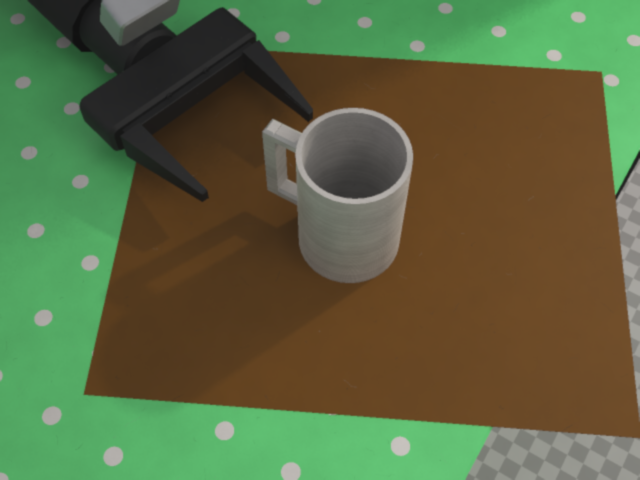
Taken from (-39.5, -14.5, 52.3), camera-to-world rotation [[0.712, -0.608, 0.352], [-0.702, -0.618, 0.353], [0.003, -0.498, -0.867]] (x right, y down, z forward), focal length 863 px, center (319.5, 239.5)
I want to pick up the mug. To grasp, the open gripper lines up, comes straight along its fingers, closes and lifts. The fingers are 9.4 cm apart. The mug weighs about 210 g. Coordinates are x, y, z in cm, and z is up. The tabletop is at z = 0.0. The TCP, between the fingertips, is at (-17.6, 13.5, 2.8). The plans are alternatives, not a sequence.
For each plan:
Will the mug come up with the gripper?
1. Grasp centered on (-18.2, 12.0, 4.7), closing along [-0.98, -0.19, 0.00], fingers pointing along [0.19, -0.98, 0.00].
No
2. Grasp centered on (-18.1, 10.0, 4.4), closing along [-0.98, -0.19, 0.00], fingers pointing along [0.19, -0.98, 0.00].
Yes
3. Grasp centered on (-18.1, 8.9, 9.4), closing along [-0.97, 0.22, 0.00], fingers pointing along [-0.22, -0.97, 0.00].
No
